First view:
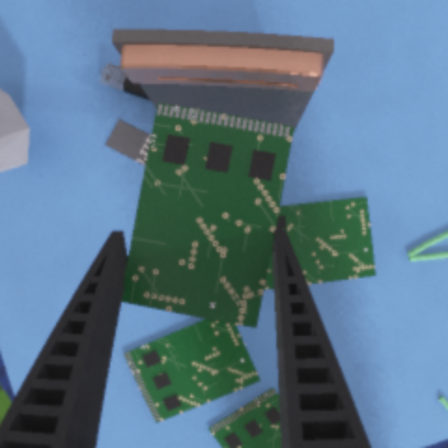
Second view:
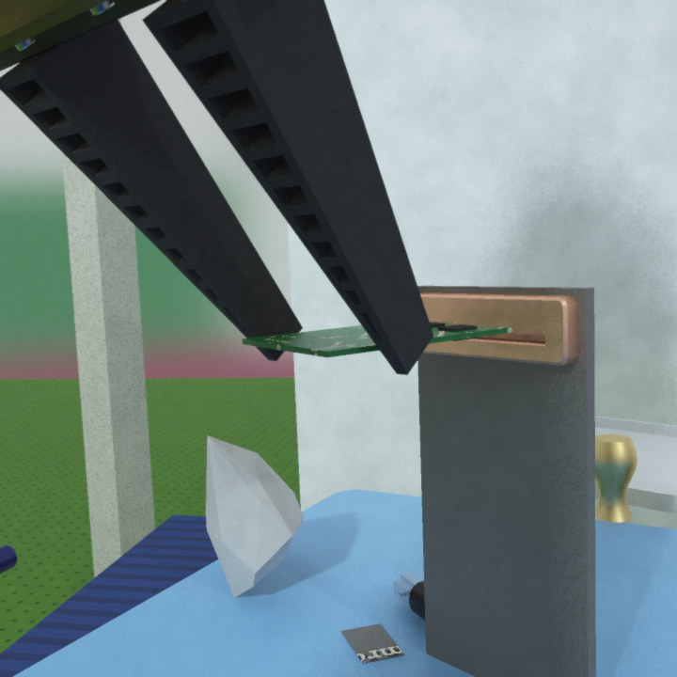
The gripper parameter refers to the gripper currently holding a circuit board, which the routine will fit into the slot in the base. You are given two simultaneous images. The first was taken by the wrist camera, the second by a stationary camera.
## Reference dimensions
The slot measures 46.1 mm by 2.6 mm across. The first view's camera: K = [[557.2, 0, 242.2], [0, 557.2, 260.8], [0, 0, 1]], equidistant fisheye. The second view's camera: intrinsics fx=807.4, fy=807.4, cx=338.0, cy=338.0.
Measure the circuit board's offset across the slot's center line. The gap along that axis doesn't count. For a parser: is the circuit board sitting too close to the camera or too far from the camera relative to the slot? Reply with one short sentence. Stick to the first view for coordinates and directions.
It is too close to the camera.

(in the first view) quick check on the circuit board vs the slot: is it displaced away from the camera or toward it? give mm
toward the camera, 4.8 mm

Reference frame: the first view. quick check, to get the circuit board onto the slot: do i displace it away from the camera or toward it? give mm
away from the camera, 4.8 mm

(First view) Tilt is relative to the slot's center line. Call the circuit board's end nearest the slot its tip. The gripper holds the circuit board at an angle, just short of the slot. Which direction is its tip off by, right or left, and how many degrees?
Right, 7 degrees

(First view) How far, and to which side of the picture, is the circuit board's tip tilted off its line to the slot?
7° to the right
